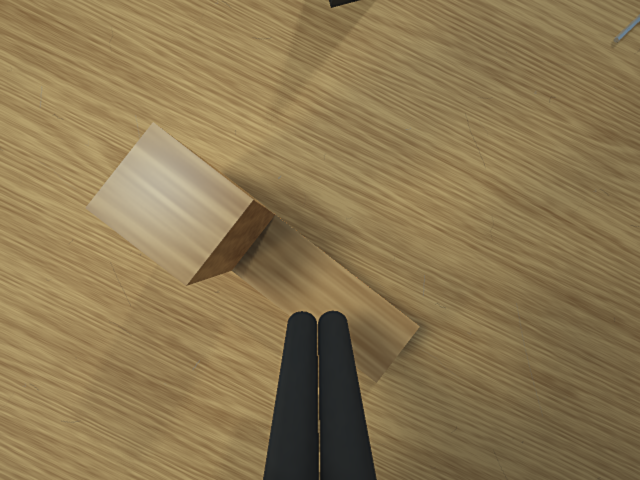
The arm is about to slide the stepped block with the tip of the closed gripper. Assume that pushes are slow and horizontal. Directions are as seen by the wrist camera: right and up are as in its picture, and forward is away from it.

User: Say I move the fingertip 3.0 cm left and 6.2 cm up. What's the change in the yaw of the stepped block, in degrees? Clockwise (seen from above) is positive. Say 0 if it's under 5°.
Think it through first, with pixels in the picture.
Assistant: The push goes from (317, 330) to (246, 184).
In the picture, it goes mostly up.
The center of mass is at (252, 245). Projected to the push's height, it's at (243, 245).
The push's line passes right of the center of mass.
Pushing up, right of the center of mass, turns it counterclockwise.
Answer: -8

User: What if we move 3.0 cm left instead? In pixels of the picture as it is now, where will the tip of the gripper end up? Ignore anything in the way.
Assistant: (246, 330)

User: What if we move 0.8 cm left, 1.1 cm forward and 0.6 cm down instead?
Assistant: (299, 336)
